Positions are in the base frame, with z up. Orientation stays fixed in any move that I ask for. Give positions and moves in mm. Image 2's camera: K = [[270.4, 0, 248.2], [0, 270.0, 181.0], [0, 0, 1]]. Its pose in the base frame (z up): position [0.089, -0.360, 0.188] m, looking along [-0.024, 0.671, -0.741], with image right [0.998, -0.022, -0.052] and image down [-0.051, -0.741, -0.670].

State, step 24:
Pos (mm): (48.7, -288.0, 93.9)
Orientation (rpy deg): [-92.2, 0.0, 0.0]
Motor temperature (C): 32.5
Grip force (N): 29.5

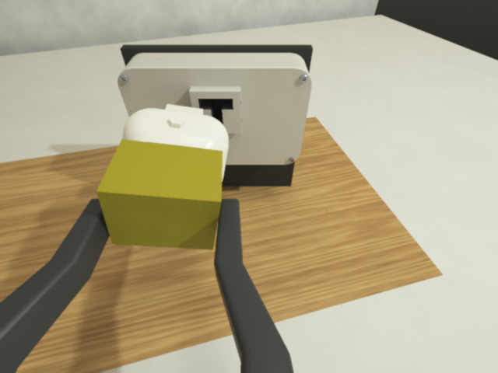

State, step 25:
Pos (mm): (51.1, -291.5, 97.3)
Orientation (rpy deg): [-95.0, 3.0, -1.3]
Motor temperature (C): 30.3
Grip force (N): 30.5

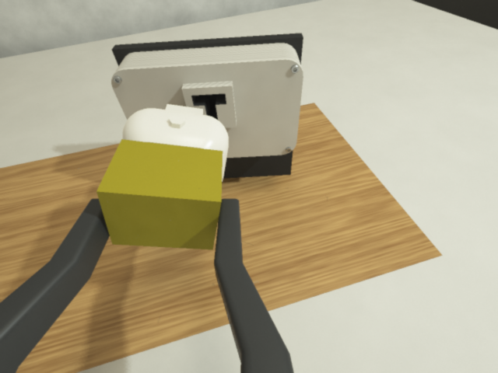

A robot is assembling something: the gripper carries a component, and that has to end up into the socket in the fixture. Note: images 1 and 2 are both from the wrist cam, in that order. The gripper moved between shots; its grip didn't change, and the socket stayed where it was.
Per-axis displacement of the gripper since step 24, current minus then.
(2.4, -3.5, 3.4)

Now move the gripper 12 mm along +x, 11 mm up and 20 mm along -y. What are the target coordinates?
(63.1, -311.5, 108.3)

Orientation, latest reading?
[-95.0, 3.0, -1.3]
